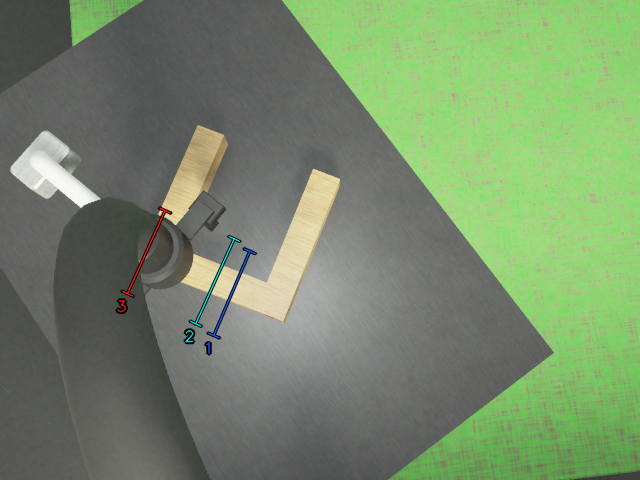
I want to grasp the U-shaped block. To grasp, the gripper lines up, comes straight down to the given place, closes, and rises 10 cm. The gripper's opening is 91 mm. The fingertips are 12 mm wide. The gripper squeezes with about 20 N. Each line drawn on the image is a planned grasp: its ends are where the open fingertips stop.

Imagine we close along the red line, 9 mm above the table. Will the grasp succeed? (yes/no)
no

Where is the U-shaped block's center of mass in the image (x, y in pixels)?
[235, 237]
